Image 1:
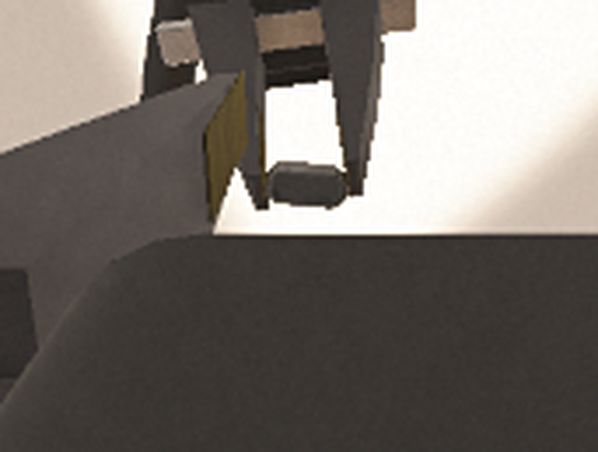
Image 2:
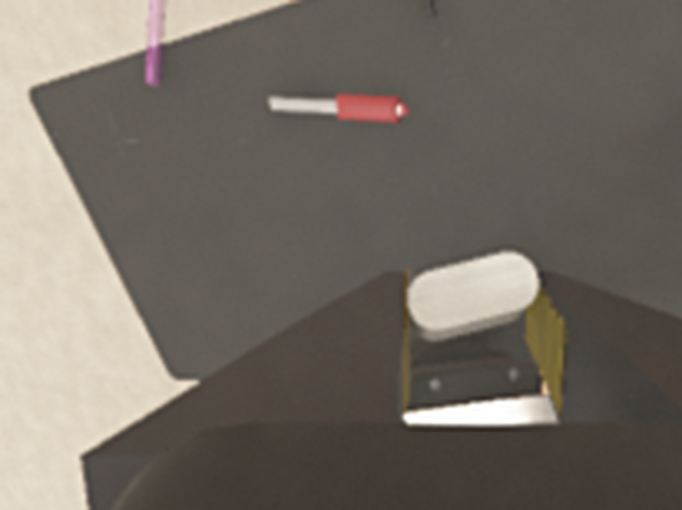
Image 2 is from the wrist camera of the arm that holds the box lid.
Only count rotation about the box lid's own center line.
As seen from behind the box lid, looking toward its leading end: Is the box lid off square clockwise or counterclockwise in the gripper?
Counterclockwise

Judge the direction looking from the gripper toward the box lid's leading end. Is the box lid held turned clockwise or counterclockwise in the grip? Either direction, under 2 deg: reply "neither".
Counterclockwise
